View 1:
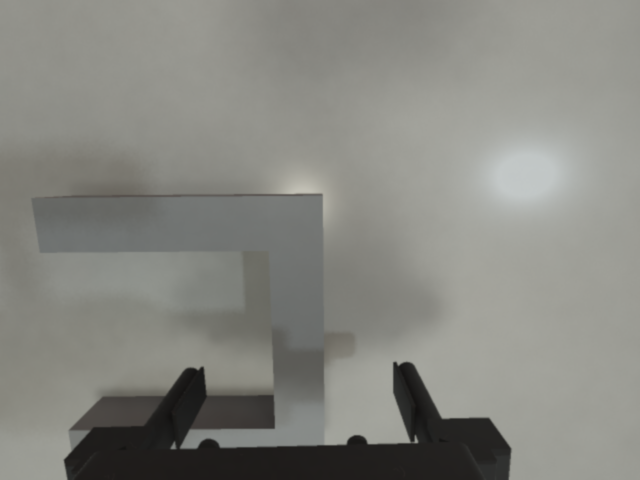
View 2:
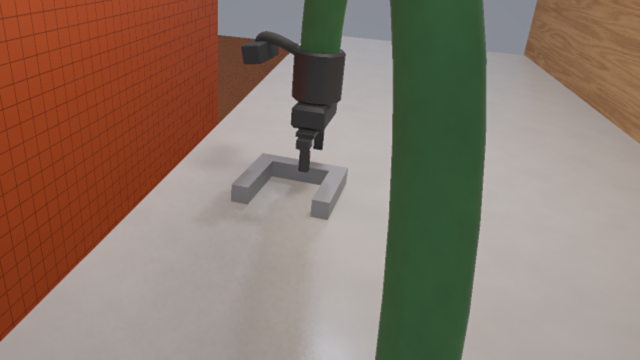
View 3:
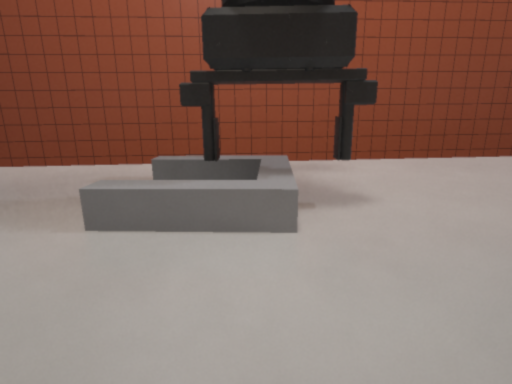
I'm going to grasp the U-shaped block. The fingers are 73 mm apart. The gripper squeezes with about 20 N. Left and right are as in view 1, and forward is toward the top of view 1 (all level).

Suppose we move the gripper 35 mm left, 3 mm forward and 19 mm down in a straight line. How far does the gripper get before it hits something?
About 31 mm
